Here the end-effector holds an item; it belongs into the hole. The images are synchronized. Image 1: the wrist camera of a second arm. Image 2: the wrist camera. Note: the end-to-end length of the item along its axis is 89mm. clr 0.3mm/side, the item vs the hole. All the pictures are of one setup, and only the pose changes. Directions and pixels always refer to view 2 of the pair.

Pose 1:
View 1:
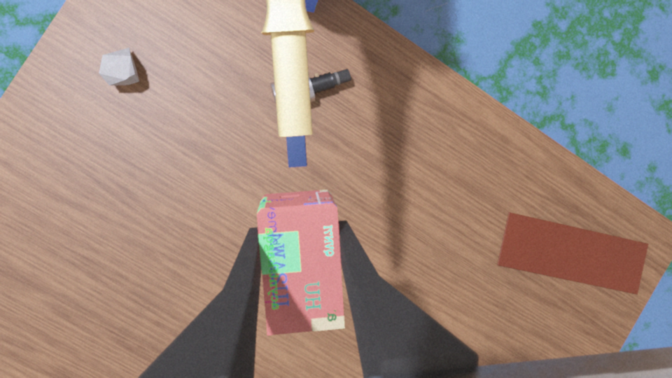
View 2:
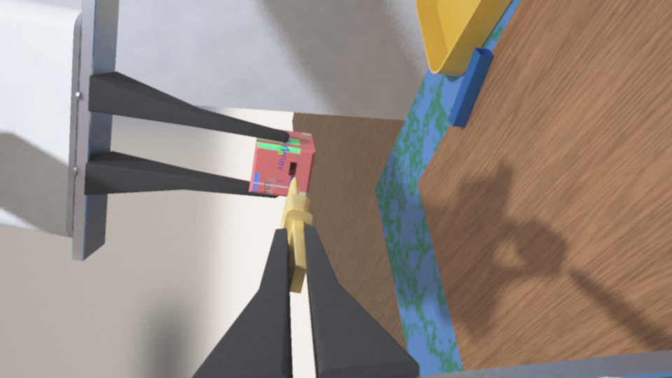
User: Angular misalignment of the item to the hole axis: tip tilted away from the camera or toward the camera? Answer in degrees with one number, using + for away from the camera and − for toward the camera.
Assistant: 0
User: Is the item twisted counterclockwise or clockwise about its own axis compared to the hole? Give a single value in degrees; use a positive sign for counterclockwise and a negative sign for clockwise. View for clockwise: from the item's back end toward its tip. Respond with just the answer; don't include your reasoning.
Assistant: -3
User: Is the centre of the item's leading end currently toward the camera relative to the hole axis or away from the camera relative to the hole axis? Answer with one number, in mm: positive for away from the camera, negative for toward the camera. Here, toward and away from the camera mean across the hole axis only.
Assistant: 3.2
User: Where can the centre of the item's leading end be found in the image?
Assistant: (292, 182)

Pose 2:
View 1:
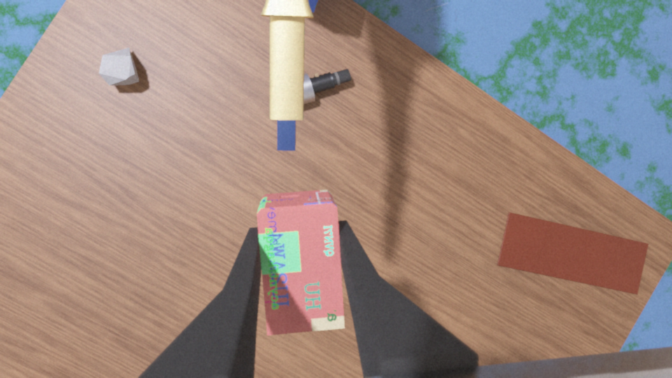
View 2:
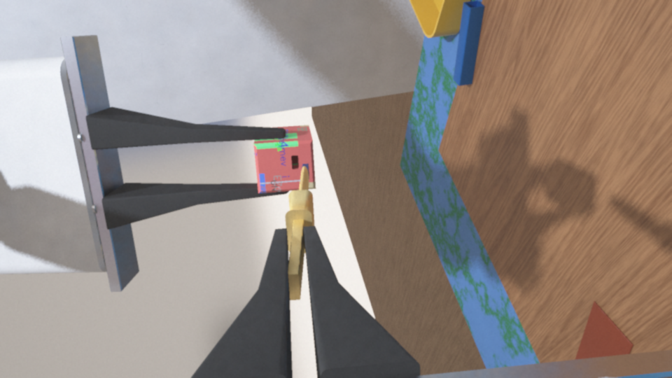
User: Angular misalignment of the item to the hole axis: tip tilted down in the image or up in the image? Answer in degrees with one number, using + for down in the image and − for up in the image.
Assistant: -5
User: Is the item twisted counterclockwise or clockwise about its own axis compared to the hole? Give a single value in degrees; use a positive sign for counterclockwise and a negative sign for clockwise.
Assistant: 0
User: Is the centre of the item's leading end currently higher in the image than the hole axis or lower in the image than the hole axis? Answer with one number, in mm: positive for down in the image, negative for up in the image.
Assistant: -0.3
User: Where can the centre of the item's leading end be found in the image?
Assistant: (305, 169)

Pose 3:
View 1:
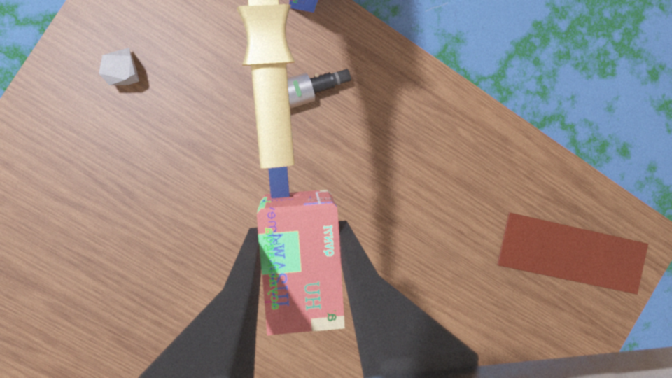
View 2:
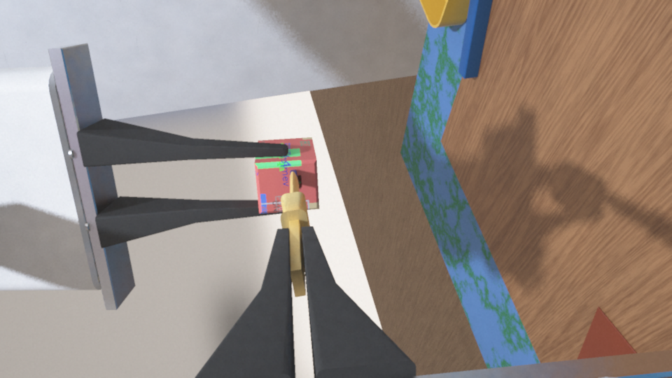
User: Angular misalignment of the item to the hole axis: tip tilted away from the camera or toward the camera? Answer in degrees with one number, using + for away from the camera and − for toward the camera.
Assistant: 0
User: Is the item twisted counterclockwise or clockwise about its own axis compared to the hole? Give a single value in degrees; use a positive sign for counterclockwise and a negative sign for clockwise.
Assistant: 6
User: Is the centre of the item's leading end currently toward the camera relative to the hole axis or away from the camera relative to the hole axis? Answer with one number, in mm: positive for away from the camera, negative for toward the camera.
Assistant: -3.0
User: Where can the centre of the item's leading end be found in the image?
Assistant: (294, 176)
